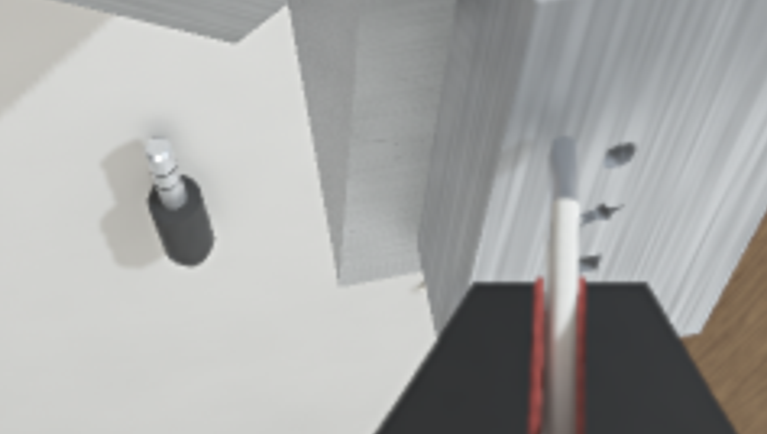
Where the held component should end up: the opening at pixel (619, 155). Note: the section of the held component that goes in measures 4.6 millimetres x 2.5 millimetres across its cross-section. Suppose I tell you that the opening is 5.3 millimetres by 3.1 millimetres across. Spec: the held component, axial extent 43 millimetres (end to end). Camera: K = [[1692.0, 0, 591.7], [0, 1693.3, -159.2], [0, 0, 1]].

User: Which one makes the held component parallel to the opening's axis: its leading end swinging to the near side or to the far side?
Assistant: Near side
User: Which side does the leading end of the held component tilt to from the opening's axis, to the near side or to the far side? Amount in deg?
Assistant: Far side, 9.4°
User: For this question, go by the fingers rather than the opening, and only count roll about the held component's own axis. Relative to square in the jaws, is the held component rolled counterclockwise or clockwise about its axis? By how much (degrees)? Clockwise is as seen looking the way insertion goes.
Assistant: Can't tell exactly from this view: somewhere between 18.0° clockwise and 12.0° counterclockwise. I'd look again from closer, or from another side.
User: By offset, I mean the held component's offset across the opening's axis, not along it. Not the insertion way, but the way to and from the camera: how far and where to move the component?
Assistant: 9.9 mm farther from the camera
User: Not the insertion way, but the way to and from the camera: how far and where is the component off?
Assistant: 9.9 mm too close to the camera
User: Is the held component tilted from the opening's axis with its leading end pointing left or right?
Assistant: Right
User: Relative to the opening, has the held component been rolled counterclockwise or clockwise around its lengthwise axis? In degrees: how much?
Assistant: Unclear from this view: probably between 17.0° clockwise and 13.0° counterclockwise. A closer look or another angle would help.
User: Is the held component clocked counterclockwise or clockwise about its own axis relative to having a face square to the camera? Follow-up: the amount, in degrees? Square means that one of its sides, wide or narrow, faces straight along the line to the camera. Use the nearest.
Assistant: Unclear from this view: probably between 13.0° clockwise and 18.0° counterclockwise. I'd look again from closer, or from another side.
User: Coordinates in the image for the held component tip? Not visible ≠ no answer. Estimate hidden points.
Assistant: (563, 149)
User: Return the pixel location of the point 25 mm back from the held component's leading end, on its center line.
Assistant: (558, 413)
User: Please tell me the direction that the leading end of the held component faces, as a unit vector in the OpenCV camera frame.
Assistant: [0.01, -0.74, 0.67]
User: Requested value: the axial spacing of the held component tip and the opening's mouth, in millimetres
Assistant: 2.1 mm
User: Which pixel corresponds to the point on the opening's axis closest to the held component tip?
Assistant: (625, 174)
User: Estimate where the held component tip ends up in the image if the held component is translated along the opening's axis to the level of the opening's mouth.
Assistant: (558, 129)
